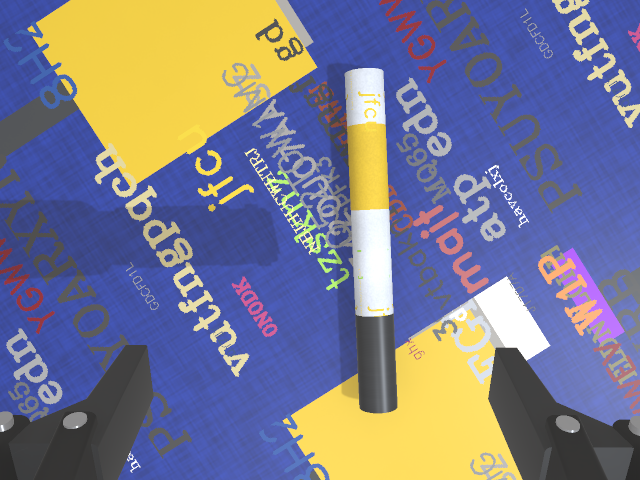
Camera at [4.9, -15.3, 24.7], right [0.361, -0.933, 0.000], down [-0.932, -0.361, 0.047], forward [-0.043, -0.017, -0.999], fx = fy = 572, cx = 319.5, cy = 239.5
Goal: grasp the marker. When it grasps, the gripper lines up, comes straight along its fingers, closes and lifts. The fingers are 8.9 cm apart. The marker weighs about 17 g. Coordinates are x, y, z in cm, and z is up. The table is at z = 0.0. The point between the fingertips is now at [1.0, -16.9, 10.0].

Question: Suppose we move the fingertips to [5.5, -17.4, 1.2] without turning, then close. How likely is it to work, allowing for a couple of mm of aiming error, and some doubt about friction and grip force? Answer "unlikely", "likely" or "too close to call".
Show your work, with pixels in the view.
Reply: Open fingertips: [263, 216] and [479, 218]
Their height above the table: 1.2 cm
Way in: clear.
The fingers overlap it by 0.7 cm from their tips.
Width at the pads: 1.5 cm
Once gripped, the pads press on it about 5° from head-on.
Weight: about 17 g
Center of mass: [371, 242]
The pads can hold that.
Answer: likely

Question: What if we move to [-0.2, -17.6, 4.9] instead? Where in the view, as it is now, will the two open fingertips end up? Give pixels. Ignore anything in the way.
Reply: [202, 372] and [455, 374]

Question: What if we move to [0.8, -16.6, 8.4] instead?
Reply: [156, 361] and [465, 363]

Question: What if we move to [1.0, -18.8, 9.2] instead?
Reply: [226, 389] and [549, 391]

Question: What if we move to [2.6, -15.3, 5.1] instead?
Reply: [165, 274] and [424, 276]

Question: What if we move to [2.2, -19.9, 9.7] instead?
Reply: [278, 368] and [612, 371]

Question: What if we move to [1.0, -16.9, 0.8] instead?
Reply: [214, 311] and [426, 313]

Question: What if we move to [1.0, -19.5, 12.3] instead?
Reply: [231, 442] and [632, 445]
